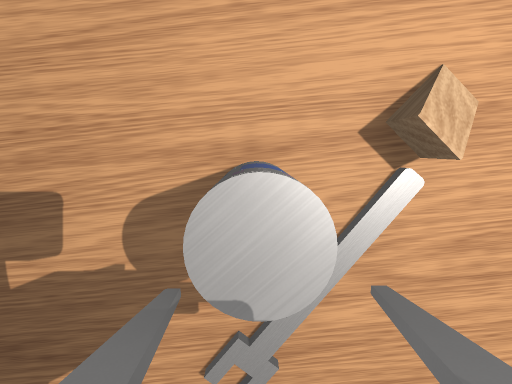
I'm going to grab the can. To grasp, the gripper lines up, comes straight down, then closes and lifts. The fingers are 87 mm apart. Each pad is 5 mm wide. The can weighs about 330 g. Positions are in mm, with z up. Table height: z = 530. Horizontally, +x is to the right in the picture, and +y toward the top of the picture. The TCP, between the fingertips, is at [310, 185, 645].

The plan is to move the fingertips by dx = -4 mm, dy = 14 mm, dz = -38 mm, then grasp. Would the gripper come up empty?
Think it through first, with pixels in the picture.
Open fingertips: [187, 238] and [340, 236]
Their height above the table: 77 mm
Way in: clear.
The fingers overlap it by 45 mm from their tips.
Width at the pads: 65 mm
Once gripped, the pads press on it about 5° from head-on.
Weight: about 330 g
Center of mass: [257, 218], 8 mm horizontally from the middle of where it's gripped
The pads can hold that.
Answer: No

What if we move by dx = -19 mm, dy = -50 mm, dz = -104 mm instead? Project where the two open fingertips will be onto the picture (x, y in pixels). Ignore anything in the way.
[188, 293] and [297, 291]

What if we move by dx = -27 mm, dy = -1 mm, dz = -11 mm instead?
[130, 285] and [308, 283]

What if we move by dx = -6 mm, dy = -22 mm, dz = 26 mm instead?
[152, 378] and [378, 374]

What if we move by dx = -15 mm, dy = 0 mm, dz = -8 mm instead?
[152, 285] and [334, 282]

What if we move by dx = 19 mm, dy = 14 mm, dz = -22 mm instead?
[225, 247] and [392, 245]

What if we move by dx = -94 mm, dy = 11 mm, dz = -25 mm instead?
[11, 252] and [177, 249]

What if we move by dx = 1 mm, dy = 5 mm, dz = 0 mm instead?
[183, 281] and [373, 279]
